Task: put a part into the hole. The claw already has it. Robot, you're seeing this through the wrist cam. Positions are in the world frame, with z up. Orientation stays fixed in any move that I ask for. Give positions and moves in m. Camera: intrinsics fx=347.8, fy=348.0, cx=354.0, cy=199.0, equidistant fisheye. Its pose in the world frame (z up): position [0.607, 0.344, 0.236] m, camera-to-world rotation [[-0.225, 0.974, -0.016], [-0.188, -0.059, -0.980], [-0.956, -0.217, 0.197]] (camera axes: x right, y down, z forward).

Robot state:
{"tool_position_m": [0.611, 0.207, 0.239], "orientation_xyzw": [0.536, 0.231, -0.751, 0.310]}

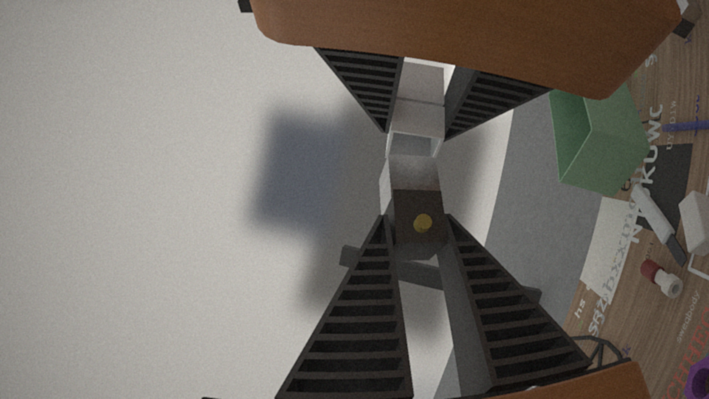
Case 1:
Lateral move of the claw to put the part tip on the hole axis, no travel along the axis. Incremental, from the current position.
[0.001, -0.004, -0.002]

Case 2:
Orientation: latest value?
[0.536, 0.231, -0.751, 0.310]
